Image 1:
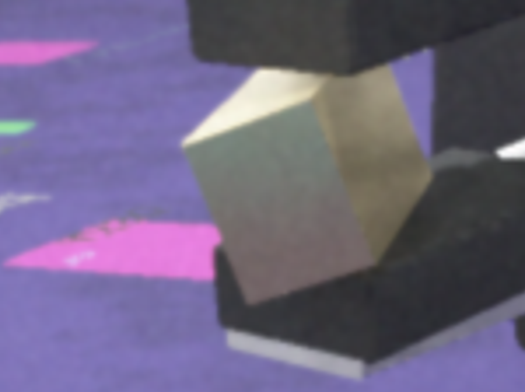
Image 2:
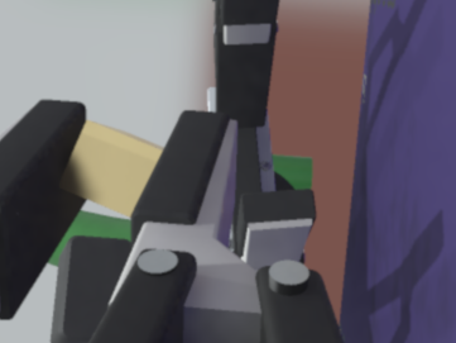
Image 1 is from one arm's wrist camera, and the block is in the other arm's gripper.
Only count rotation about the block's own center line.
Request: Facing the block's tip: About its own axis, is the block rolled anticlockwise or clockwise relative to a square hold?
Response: Anticlockwise
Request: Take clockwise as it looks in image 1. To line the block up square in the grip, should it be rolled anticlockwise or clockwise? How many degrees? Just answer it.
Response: Clockwise, 17 degrees
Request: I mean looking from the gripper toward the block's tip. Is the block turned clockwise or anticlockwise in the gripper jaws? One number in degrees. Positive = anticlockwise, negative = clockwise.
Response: -17
